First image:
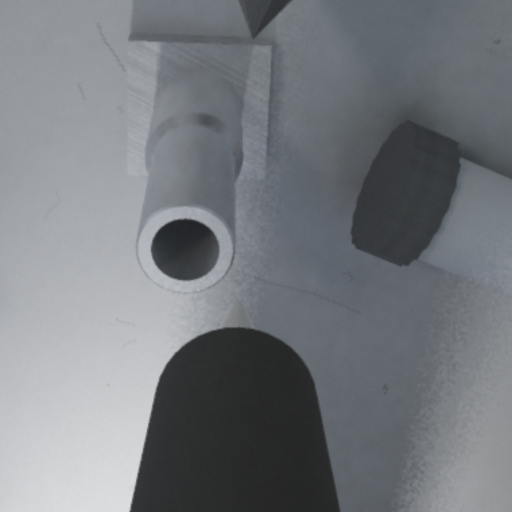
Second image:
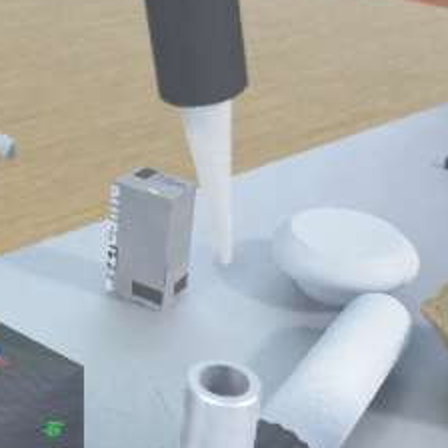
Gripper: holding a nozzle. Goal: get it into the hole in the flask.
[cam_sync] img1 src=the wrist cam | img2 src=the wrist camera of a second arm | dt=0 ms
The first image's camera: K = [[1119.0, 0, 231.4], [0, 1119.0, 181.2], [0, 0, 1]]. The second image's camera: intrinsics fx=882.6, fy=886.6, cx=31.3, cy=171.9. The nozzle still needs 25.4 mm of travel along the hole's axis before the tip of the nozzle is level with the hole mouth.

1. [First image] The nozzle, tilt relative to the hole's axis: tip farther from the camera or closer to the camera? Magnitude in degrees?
farther, 13°

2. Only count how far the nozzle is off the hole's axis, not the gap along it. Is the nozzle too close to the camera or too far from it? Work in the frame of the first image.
Too close

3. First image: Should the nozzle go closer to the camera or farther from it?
Farther

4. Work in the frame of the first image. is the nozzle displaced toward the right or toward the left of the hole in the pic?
toward the right
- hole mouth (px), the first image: [185, 250]
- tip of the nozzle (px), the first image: [236, 308]
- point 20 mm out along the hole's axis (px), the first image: [180, 305]
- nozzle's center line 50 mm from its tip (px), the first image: [235, 439]
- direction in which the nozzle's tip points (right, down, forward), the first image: [0.01, -0.16, 0.99]
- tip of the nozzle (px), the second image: [226, 261]
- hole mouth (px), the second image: [224, 380]
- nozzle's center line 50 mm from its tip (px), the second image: [197, 43]
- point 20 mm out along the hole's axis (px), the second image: [233, 304]
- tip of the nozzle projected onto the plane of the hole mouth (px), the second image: [215, 356]
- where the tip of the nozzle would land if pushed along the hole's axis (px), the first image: [236, 236]

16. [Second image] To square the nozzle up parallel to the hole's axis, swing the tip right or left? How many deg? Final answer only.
left, 13°

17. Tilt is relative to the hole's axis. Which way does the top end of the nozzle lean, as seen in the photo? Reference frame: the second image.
Left

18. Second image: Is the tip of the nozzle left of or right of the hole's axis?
left
